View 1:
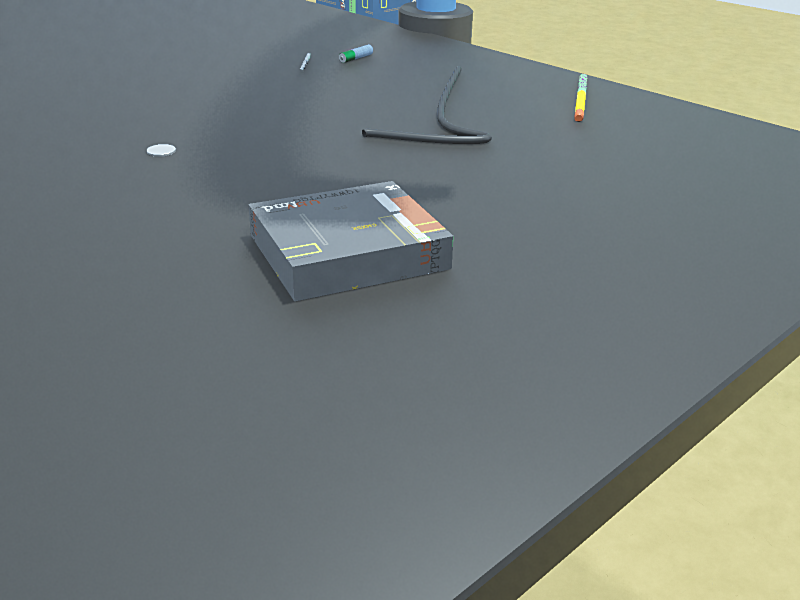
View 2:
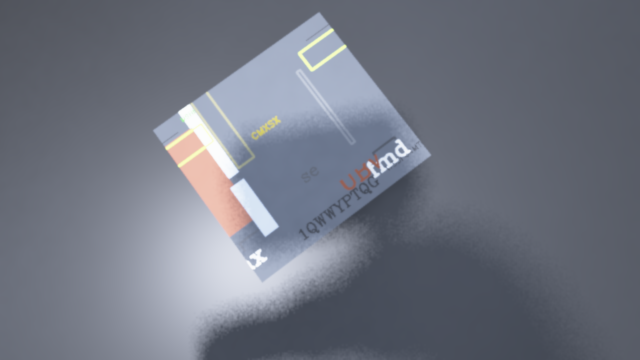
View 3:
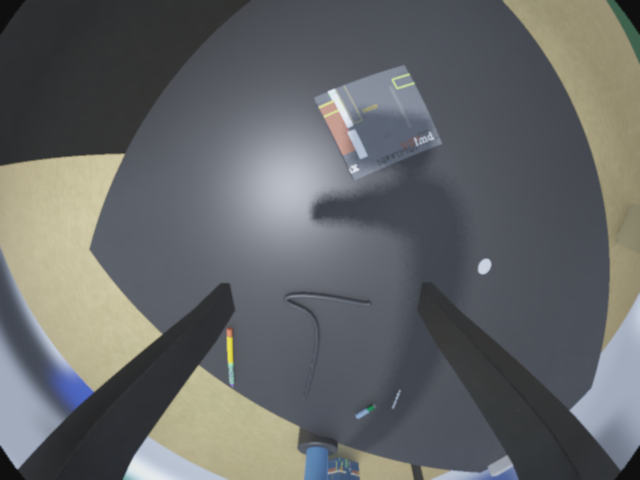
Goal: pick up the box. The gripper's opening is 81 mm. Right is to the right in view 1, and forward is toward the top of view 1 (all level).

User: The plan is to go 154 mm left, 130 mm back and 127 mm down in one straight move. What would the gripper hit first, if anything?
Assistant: Nothing
